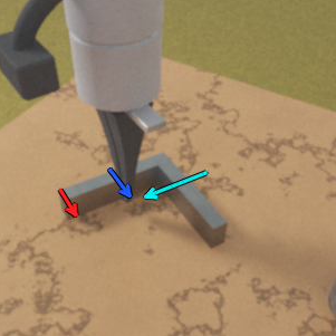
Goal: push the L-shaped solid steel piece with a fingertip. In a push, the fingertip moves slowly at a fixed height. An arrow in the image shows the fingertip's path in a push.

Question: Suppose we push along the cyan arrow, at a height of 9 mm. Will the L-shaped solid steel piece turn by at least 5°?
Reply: No.
